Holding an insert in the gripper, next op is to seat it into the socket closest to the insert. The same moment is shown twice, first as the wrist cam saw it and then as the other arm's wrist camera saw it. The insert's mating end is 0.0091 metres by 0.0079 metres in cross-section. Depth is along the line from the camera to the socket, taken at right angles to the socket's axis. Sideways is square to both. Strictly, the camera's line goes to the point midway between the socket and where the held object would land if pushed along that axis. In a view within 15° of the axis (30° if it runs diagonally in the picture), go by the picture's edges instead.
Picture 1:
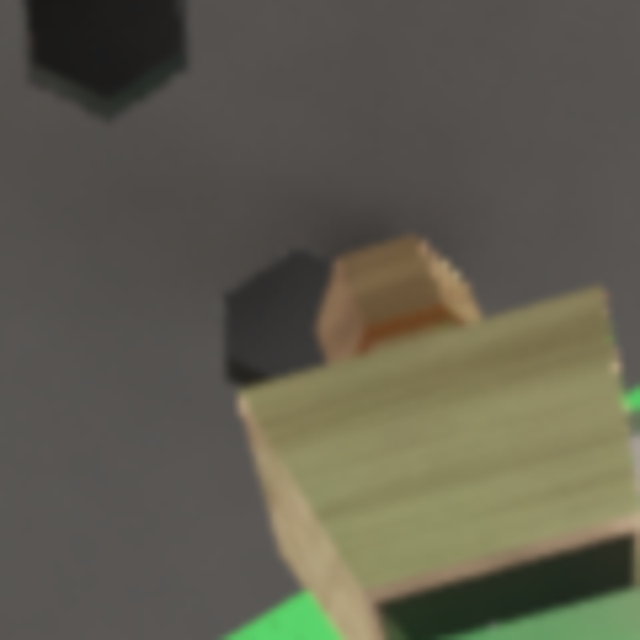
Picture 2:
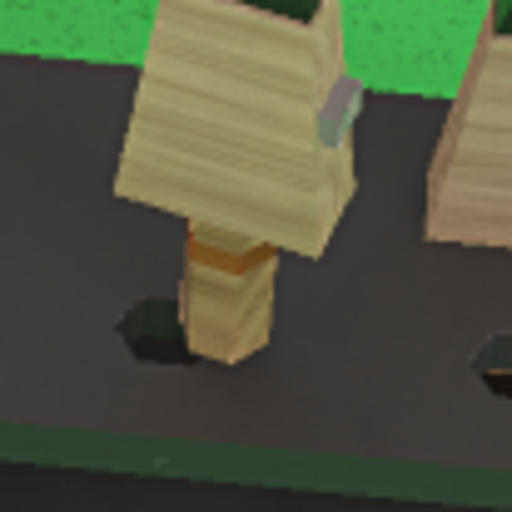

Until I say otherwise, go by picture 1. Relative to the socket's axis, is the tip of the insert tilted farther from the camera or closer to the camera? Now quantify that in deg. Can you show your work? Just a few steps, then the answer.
If it were straight, the insert would be seen about 17° from end-on
It's seen about 21° from end-on
Its back end leans 21 - 17 = 4° farther from the camera, so its tip points closer to the camera
So: Closer, 4°
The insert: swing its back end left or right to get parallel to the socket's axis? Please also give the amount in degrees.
0°
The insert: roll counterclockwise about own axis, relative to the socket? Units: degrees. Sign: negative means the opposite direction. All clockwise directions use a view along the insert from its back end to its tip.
-17
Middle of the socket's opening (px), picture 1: (301, 332)
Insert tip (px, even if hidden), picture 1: (389, 304)
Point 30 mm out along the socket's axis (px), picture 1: (352, 498)
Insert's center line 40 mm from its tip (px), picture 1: (502, 583)
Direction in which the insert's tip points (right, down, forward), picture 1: [0.01, -0.52, 0.86]
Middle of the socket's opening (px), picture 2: (168, 329)
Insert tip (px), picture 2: (224, 330)
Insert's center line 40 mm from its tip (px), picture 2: (248, 15)
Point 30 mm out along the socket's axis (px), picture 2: (186, 87)
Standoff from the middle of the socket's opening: 1.6 mm
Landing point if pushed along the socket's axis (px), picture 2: (223, 342)
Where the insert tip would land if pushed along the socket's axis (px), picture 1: (386, 297)
